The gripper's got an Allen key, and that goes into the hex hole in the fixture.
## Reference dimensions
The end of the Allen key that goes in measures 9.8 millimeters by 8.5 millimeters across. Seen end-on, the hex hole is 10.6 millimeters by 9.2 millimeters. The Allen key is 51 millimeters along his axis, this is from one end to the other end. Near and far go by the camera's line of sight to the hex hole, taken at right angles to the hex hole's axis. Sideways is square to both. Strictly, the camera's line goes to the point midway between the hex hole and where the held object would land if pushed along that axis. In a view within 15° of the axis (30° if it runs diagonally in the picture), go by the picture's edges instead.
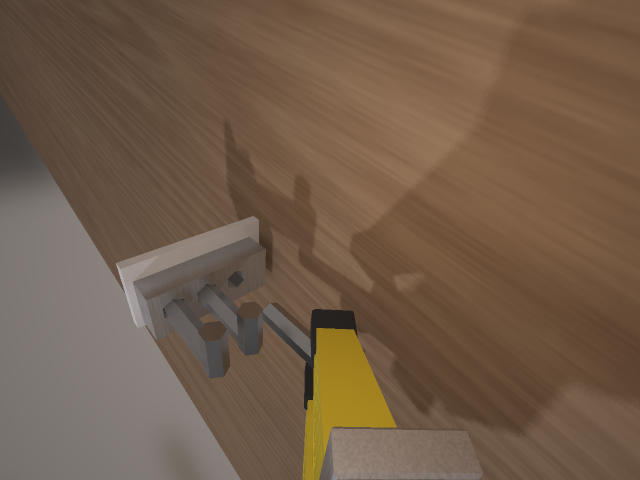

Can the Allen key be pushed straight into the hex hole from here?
Yes. It's lined up and straight, so push it straight in.
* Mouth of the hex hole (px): (236, 279)
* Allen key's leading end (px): (268, 310)
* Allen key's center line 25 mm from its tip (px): (306, 345)
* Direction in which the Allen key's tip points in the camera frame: [-0.70, -0.45, 0.55]
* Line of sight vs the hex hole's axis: 49.4°
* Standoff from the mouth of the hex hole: 26.3 mm
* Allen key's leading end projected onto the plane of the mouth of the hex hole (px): (235, 279)
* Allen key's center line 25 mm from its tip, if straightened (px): (307, 345)
